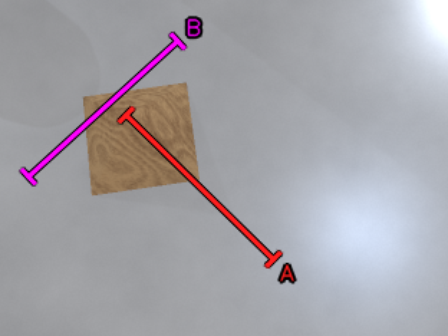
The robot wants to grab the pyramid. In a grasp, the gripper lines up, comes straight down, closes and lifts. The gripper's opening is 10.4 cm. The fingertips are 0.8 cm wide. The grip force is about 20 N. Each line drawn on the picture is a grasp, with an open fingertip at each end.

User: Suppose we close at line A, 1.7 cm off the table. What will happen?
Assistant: A finger hits the pyramid on the way in.
